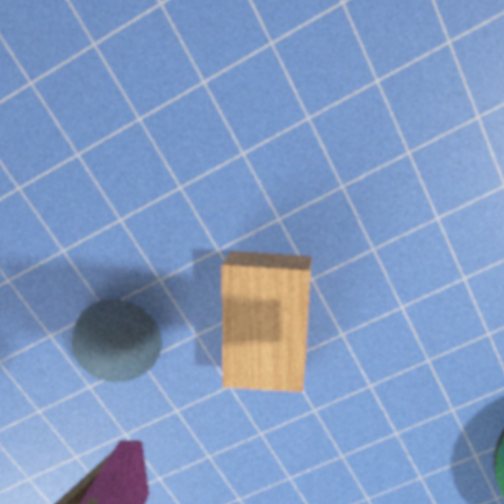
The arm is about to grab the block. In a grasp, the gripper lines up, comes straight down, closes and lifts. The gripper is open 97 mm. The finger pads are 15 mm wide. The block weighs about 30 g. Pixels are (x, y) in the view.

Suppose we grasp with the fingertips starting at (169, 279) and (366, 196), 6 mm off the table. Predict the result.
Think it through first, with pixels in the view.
Way in: clear.
The fingers overlap it by 17 mm from their tips.
They meet a corner or a slope.
That's too steep for friction to hold.
Answer: It slips out as the fingers close.
